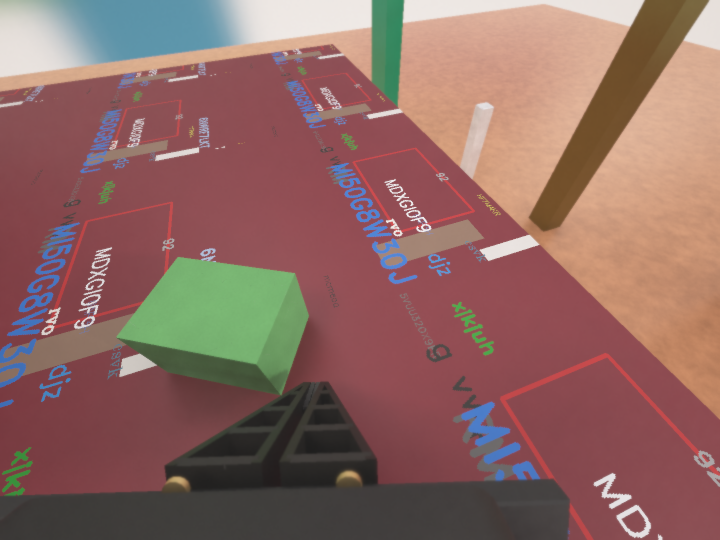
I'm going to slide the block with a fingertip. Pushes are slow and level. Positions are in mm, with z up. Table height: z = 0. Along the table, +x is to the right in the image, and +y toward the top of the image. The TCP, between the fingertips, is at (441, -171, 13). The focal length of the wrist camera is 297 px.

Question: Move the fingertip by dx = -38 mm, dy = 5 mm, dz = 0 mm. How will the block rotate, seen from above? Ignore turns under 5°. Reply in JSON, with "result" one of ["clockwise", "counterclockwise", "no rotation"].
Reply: {"result": "clockwise"}

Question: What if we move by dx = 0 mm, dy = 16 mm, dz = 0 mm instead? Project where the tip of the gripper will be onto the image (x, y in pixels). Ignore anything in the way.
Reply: (319, 349)

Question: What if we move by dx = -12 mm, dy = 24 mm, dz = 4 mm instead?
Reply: (292, 330)

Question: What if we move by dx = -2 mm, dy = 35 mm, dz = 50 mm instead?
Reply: (297, 241)
